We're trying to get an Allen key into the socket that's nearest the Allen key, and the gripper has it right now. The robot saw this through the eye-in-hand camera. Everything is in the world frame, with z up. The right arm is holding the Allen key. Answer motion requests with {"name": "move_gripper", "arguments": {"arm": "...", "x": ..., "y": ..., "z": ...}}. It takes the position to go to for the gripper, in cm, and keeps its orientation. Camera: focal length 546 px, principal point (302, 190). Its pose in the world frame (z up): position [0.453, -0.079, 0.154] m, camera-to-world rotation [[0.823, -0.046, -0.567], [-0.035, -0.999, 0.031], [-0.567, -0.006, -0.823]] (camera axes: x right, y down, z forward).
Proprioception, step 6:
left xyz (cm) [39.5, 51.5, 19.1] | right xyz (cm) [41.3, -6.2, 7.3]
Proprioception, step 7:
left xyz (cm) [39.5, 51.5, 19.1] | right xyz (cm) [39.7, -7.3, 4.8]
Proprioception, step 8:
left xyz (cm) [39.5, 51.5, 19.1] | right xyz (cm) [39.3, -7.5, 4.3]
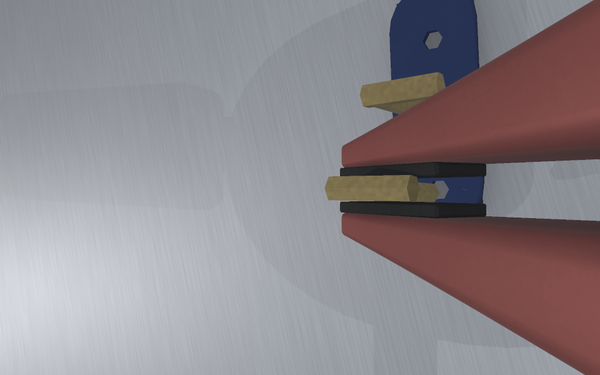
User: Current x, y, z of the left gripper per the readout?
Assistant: [39.5, 51.5, 19.1]
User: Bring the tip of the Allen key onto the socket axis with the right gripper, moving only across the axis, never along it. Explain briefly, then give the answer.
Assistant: Now at [39.3, -7.5, 4.3]
Move by [-0.1, 0.1, 0.0]
x: 39.3 - 0.1 = 39.2
y: -7.5 + 0.1 = -7.4
z: 4.3 + 0.0 = 4.3
=> {"name": "move_gripper", "arguments": {"arm": "right", "x": 39.2, "y": -7.4, "z": 4.3}}
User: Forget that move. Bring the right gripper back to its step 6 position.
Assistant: {"name": "move_gripper", "arguments": {"arm": "right", "x": 41.3, "y": -6.2, "z": 7.3}}
